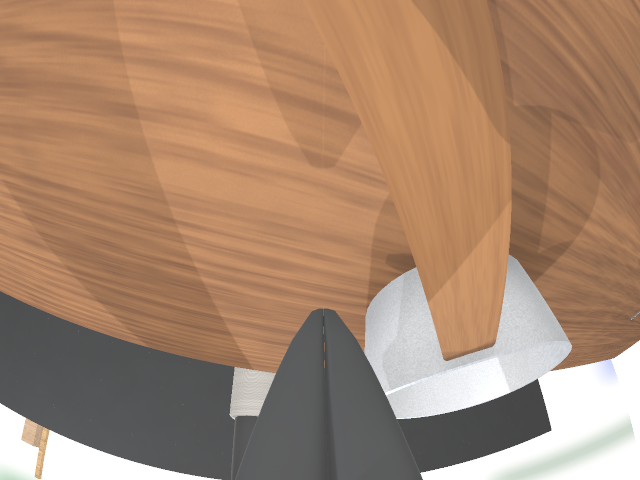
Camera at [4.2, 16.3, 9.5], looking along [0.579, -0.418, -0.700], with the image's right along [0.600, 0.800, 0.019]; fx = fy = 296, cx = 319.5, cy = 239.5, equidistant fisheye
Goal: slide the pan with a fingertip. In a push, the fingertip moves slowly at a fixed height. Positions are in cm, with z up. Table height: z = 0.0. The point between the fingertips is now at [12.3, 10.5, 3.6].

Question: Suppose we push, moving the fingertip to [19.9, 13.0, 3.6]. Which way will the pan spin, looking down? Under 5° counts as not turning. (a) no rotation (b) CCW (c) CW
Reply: a

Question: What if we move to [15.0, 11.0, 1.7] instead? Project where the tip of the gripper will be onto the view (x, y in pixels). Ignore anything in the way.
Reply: [365, 295]

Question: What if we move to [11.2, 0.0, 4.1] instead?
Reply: [165, 361]
